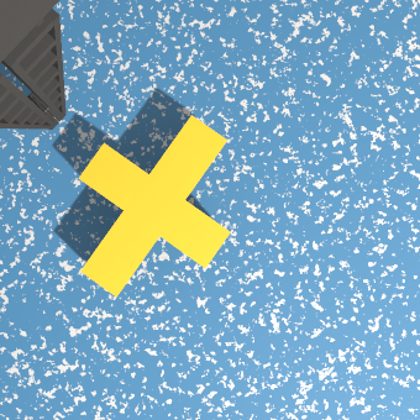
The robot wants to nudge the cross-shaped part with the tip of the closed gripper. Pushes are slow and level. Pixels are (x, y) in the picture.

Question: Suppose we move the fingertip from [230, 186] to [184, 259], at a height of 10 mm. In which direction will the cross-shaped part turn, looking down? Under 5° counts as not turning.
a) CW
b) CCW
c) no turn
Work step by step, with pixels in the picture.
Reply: In the picture, it goes mostly down.
The center of mass is at [155, 206].
The push's line passes right of the center of mass.
Pushing down, right of the center of mass, turns it clockwise.
Answer: a
